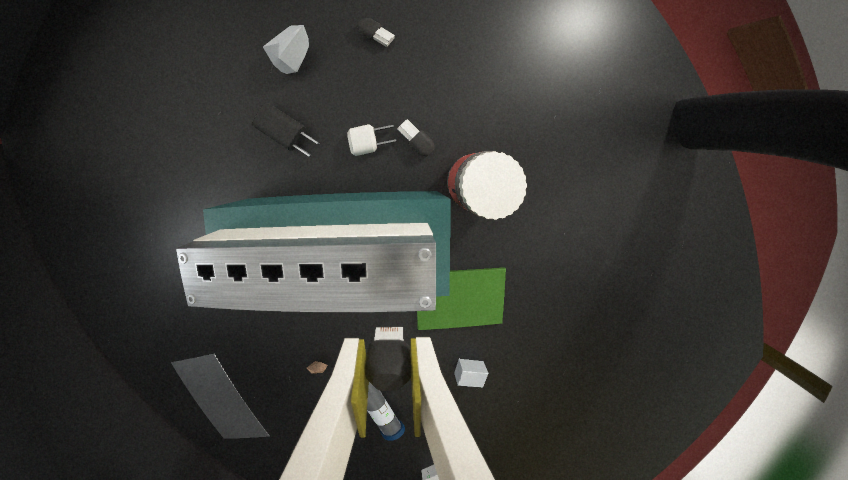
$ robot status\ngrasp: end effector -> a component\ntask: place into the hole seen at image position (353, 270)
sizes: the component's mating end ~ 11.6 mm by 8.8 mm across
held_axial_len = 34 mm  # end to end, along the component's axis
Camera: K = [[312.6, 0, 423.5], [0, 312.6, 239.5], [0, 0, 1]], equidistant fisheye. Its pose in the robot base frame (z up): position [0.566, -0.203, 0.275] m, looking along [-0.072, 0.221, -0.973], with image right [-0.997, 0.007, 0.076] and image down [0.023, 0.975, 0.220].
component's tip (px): [389, 333]
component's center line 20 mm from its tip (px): [388, 359]
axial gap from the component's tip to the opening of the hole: 23.5 mm
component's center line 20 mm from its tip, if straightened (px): [388, 359]
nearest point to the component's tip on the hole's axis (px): [346, 288]
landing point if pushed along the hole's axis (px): [390, 310]
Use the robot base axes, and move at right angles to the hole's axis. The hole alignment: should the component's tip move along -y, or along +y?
-y
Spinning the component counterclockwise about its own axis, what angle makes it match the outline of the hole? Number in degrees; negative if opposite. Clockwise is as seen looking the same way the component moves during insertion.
0
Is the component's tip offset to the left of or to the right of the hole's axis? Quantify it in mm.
22.1 mm right
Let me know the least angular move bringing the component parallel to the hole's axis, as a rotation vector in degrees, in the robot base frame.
[0, 0, 0]
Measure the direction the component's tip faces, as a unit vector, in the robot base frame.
[0.00, 0.00, -1.00]
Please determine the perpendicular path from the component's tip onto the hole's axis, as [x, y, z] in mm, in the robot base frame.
[17.2, -21.7, 0.0]
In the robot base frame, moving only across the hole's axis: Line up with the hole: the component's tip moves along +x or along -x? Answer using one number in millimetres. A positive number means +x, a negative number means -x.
17.2
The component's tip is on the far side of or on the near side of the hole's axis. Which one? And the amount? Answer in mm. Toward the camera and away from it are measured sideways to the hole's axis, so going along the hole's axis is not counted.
16.8 mm to the far side
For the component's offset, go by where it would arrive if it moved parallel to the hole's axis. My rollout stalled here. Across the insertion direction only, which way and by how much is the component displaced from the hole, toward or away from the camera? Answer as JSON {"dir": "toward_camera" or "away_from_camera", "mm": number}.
{"dir": "away_from_camera", "mm": 16.8}
